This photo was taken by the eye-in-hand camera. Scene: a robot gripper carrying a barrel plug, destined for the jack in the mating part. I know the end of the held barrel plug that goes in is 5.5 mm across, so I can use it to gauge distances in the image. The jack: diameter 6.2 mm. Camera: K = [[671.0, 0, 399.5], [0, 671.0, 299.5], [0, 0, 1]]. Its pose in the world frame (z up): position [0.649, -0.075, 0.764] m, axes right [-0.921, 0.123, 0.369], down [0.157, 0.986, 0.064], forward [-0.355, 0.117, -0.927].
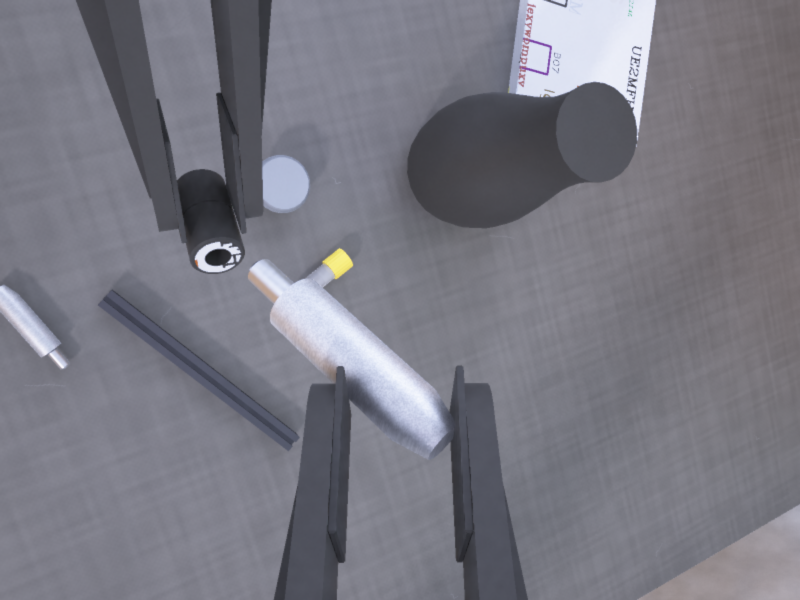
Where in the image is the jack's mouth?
(218,257)
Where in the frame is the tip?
(256,268)
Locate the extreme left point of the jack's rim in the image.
(204,260)
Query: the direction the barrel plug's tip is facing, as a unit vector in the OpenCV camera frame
[-0.71, -0.60, 0.37]
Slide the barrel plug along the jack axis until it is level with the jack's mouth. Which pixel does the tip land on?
(232,187)
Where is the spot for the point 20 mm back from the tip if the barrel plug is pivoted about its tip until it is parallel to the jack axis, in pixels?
(282,353)
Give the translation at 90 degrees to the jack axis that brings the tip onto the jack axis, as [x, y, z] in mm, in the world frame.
[3.4, 14.4, -15.9]
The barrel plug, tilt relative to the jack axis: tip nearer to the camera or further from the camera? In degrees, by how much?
2° nearer
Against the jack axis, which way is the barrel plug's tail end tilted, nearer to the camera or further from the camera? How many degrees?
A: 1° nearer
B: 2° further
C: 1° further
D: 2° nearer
B
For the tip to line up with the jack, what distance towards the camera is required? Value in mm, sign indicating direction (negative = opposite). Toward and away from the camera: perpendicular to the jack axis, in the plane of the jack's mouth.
-20.5
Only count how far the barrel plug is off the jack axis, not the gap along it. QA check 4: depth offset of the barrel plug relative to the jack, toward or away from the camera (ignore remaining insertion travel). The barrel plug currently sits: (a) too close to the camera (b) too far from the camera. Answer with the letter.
a
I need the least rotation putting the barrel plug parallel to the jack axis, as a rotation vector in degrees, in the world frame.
[-3, 17, -19]
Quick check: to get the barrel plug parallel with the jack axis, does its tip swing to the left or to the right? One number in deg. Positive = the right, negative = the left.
25
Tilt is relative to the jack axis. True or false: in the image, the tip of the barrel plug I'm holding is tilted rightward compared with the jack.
False
